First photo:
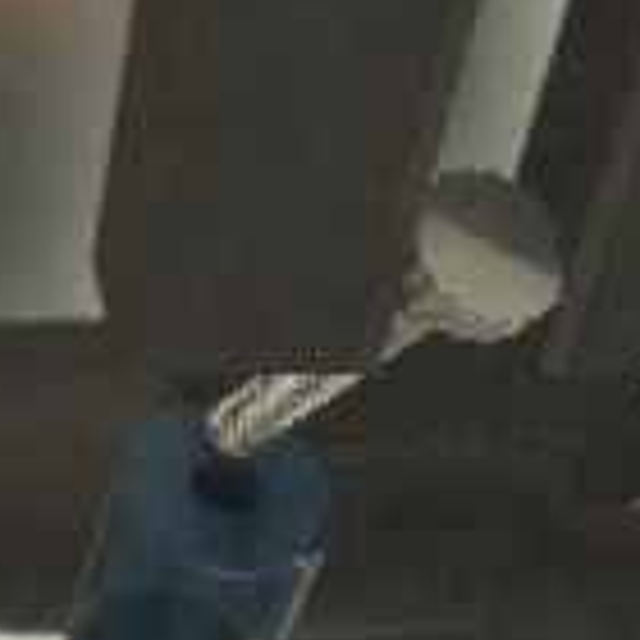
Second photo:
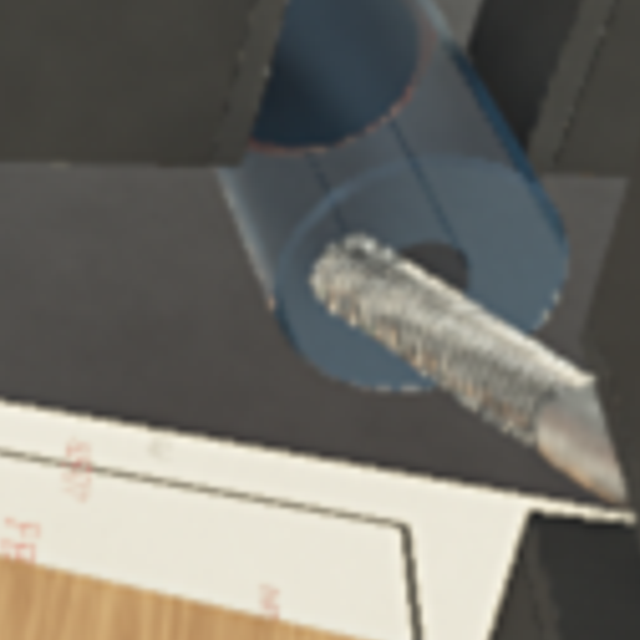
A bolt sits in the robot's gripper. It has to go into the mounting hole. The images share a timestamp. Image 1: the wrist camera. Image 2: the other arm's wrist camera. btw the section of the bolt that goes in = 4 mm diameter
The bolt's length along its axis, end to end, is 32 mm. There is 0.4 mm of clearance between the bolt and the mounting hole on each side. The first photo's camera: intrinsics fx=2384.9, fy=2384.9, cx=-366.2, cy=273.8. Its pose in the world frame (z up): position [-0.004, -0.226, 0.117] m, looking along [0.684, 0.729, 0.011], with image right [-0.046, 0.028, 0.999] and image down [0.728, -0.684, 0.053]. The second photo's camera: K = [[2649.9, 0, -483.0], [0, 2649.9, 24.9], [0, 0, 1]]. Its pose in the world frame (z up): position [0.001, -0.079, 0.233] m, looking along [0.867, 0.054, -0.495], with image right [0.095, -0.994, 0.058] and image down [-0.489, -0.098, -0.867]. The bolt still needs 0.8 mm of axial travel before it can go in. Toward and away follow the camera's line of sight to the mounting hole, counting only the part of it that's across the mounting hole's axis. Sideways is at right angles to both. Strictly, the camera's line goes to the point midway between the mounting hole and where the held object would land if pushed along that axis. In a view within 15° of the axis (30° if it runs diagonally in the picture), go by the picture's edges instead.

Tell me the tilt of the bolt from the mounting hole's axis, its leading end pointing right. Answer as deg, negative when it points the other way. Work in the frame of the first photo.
-17.9
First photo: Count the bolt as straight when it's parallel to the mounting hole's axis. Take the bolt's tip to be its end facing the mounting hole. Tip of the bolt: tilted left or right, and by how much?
Left by 17.9°
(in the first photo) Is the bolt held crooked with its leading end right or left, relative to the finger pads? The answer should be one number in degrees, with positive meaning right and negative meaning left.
-13.3
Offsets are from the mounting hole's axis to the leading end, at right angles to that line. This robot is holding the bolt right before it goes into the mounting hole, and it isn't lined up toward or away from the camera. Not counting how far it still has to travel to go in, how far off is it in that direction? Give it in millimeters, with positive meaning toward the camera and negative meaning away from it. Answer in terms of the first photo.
-4.3 mm
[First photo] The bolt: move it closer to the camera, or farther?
Closer
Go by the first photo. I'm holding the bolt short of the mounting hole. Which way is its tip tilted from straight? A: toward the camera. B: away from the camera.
B
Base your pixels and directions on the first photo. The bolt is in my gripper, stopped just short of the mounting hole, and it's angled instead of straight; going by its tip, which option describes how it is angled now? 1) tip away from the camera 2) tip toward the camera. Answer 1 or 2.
1
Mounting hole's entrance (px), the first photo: [226, 485]
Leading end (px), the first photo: [234, 429]
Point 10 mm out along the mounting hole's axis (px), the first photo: [260, 392]
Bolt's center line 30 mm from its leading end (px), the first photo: [474, 255]
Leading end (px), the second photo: [345, 271]
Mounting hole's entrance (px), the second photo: [422, 281]
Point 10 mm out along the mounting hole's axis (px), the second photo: [485, 408]
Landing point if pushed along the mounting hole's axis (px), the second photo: [341, 262]
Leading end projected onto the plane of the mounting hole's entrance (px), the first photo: [231, 436]
